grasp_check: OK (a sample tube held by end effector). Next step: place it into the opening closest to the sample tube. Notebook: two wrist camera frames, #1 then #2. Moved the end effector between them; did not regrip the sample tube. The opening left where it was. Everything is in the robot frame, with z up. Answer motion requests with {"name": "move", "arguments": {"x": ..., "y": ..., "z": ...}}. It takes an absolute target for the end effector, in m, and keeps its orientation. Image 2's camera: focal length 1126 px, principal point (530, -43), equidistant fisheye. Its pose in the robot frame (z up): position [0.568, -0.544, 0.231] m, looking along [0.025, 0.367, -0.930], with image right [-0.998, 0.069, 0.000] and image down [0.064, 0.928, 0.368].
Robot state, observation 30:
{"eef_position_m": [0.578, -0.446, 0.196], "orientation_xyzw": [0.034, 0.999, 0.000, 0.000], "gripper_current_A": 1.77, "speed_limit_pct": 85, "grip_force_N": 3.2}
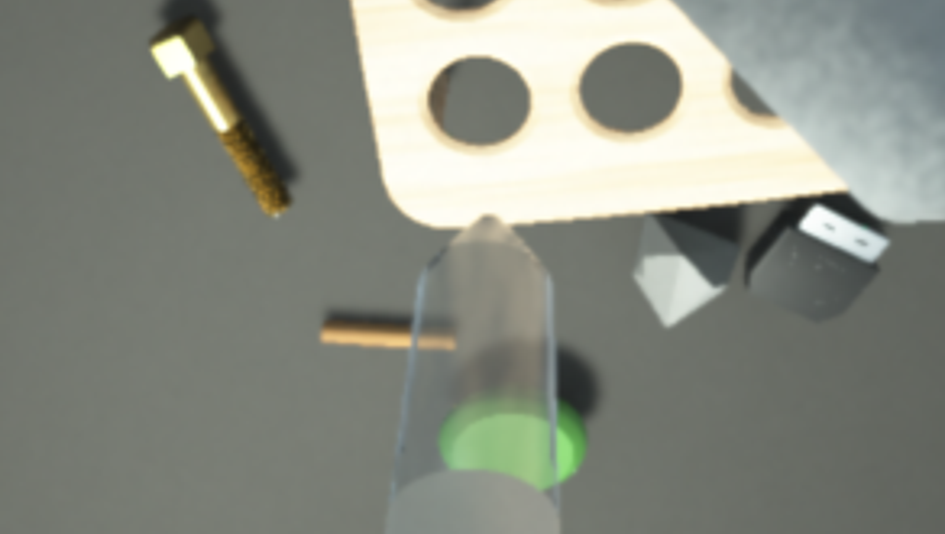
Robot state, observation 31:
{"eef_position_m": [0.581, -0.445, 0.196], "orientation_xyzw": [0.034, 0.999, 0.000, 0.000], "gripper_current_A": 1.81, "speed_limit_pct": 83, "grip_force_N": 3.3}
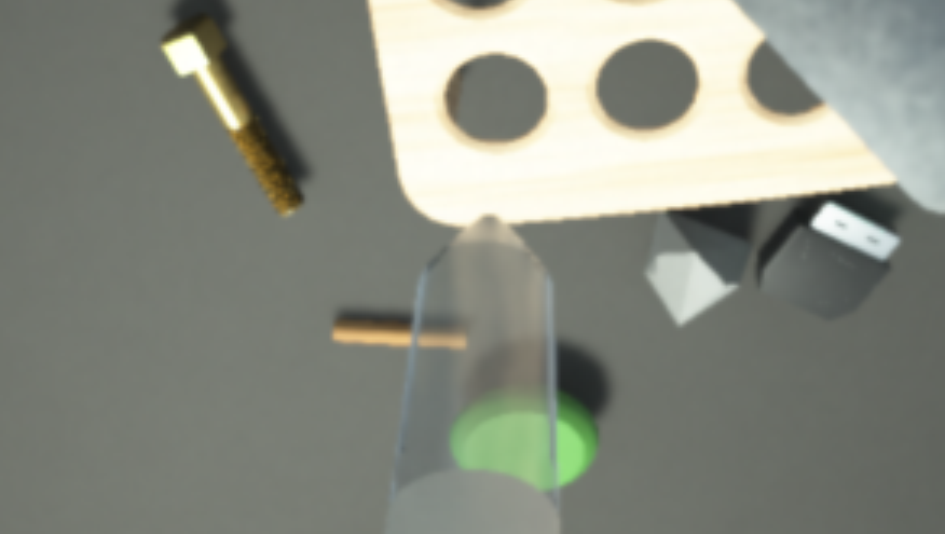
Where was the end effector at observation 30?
[0.578, -0.446, 0.196]
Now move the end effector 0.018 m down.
{"name": "move", "arguments": {"x": 0.581, "y": -0.445, "z": 0.178}}
